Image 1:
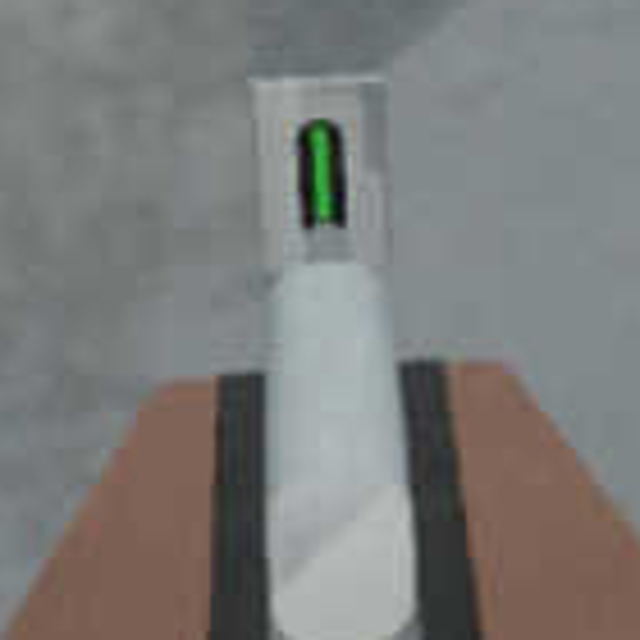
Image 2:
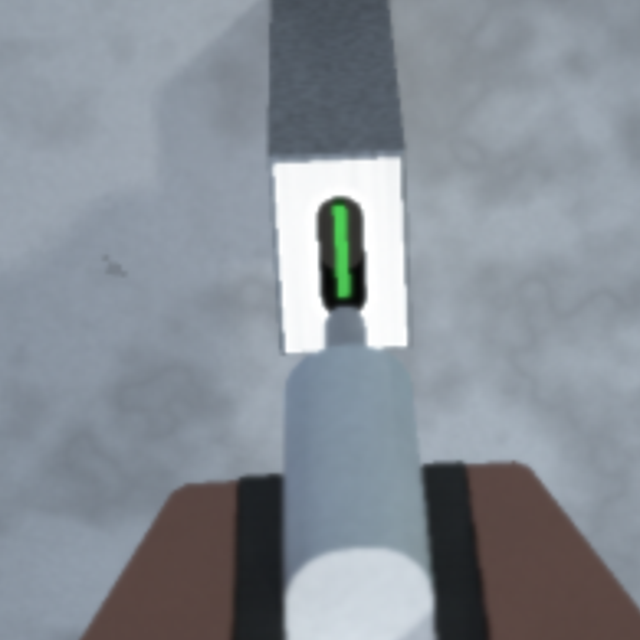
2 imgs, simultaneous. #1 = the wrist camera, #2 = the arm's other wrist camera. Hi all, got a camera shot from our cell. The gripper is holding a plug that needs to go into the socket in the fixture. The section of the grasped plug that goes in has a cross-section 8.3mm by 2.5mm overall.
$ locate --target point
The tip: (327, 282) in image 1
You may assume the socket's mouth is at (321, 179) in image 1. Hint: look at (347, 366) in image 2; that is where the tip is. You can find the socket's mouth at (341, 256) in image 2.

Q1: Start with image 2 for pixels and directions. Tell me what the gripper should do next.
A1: It's lined up and straight, so push it straight in.
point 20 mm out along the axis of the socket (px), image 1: (330, 336)
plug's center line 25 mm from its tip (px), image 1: (340, 529)
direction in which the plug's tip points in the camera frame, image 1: [-0.15, -0.41, 0.90]
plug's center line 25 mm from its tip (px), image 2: (359, 613)
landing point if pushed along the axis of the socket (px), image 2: (342, 259)
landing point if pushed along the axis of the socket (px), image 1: (321, 176)
